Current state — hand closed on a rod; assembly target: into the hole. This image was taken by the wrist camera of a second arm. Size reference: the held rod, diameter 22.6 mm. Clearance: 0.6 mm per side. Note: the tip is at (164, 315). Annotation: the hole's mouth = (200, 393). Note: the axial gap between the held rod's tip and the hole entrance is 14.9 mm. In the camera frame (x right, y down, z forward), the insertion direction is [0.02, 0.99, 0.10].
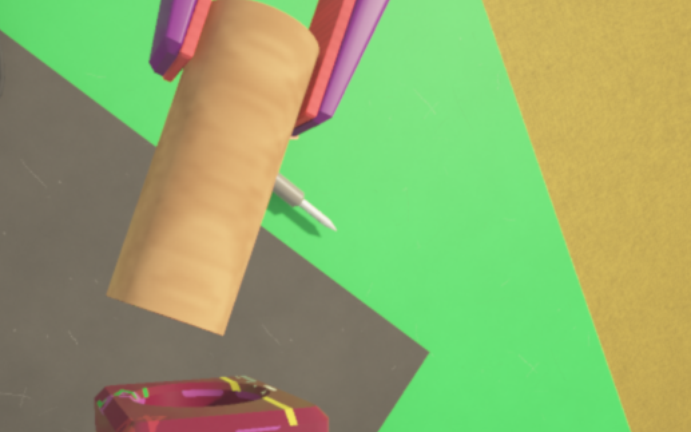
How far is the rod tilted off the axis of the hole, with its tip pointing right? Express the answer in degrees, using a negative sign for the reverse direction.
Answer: -20.4

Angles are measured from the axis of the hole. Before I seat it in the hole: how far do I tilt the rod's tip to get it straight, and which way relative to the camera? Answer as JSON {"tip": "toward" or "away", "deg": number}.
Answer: {"tip": "away", "deg": 4.5}

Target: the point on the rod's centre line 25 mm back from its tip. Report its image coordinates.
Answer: (208, 187)

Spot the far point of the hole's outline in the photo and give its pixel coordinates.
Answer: (198, 383)

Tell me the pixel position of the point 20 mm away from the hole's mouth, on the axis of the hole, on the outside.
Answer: (197, 287)

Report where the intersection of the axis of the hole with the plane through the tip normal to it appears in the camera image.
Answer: (198, 314)
